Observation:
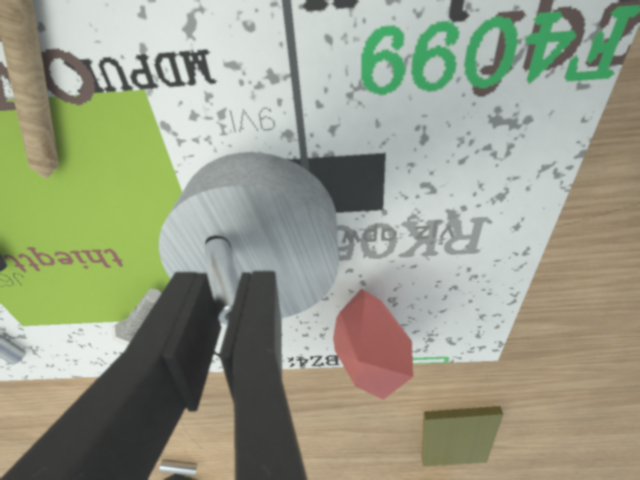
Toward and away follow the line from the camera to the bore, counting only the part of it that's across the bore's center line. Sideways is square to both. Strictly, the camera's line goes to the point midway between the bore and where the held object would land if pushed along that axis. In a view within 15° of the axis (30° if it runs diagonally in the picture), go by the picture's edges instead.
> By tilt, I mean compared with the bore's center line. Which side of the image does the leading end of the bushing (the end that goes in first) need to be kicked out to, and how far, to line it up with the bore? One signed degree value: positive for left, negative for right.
-21°
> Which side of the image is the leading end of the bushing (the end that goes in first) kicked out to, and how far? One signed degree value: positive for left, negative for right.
21°
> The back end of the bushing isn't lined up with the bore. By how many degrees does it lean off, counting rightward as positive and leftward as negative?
+21°
